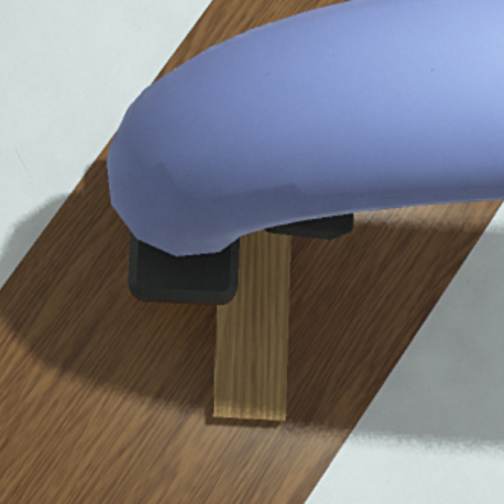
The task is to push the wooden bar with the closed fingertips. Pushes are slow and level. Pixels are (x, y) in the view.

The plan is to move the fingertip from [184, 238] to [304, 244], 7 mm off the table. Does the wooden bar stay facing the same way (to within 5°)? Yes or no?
No
